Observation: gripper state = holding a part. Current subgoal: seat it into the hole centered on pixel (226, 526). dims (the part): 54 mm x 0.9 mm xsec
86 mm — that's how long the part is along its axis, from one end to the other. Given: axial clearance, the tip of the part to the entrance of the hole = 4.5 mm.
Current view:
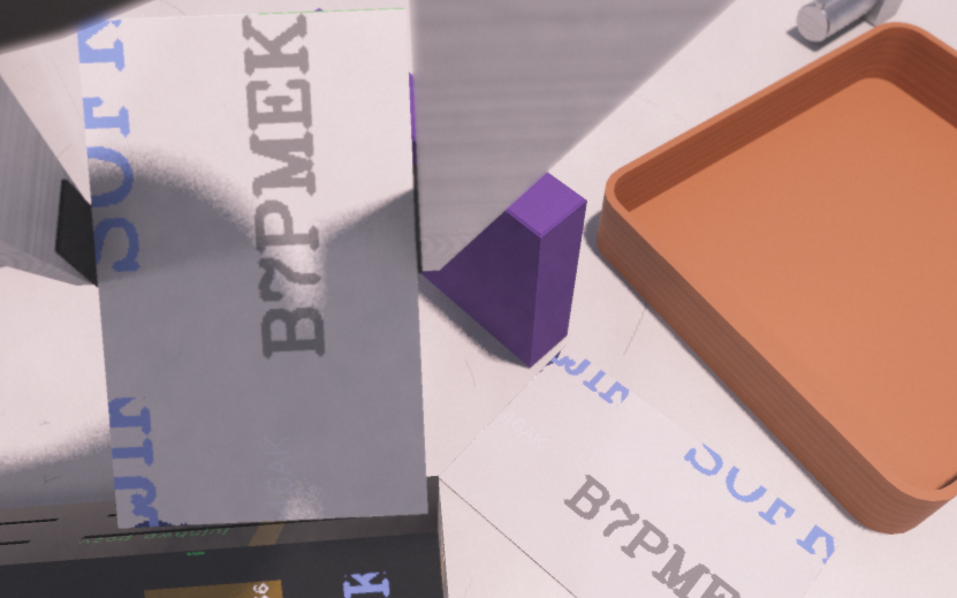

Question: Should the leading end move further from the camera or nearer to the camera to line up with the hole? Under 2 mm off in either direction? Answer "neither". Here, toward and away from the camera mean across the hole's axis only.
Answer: further
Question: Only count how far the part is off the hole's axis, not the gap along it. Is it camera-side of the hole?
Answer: Yes.
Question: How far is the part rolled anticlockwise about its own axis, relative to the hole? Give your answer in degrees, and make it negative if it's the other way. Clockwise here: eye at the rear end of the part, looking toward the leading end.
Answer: 1
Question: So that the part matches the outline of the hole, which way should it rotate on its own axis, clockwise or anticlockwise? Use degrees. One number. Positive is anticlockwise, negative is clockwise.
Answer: -1
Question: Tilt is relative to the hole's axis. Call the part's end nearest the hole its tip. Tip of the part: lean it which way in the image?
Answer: Right
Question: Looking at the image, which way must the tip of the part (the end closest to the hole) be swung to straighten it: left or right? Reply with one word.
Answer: right
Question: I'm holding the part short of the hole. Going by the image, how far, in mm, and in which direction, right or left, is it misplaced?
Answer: 8.5 mm, right
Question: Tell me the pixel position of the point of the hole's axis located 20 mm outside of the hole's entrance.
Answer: (214, 423)
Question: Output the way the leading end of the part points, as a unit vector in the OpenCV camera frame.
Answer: [0.04, 0.99, 0.10]
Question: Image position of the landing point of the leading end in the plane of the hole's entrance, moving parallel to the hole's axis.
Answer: (276, 545)
